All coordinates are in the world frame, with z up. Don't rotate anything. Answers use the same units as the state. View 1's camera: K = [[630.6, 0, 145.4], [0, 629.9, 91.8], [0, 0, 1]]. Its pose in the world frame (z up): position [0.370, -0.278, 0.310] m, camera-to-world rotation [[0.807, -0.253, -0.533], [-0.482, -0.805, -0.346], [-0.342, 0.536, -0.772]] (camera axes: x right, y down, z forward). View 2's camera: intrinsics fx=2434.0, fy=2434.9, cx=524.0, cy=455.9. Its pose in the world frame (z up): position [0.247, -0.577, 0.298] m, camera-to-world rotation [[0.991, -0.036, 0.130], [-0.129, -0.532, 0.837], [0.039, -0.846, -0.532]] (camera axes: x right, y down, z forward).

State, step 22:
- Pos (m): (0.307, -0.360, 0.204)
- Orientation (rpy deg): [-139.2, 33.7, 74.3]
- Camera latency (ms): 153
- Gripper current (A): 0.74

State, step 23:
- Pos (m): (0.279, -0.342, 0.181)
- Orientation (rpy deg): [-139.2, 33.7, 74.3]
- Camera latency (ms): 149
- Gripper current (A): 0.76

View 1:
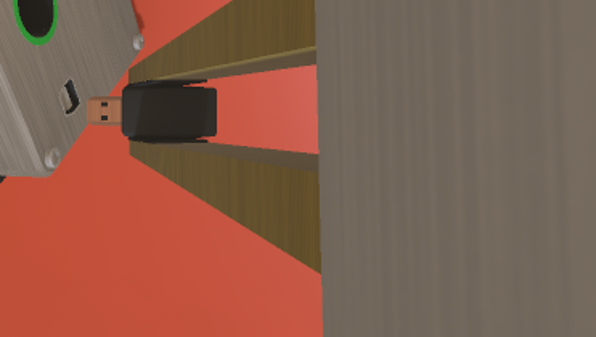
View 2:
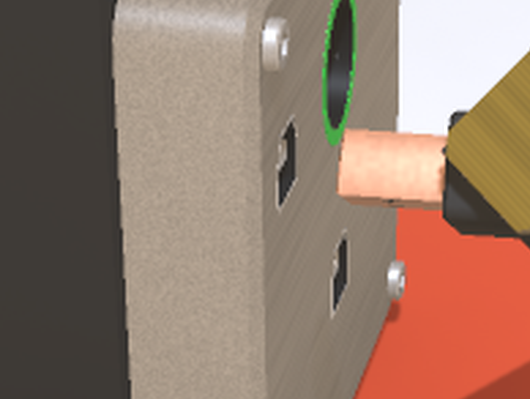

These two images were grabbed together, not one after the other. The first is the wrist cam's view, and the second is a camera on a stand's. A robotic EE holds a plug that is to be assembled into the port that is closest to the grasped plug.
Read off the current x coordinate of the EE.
0.279 m
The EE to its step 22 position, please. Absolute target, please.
(0.307, -0.360, 0.204)
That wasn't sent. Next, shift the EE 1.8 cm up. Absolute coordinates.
(0.279, -0.342, 0.199)
